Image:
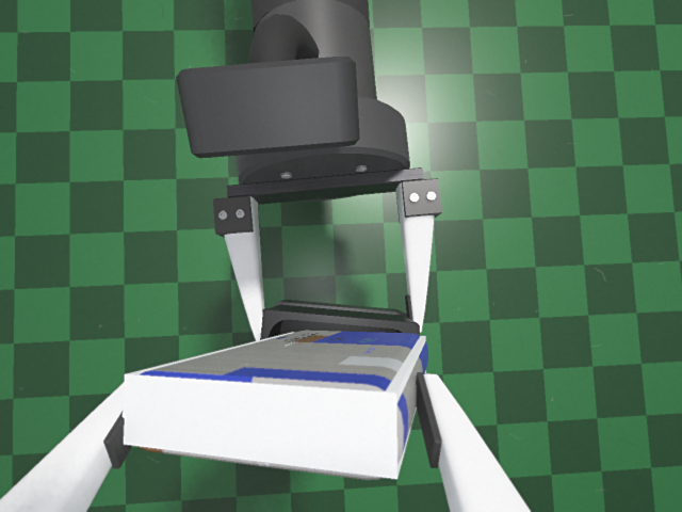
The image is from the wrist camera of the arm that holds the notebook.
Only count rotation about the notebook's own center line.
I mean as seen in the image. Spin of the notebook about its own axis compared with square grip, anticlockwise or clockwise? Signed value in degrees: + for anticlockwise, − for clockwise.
0

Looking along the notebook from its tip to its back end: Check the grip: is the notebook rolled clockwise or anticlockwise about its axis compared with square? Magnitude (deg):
0°
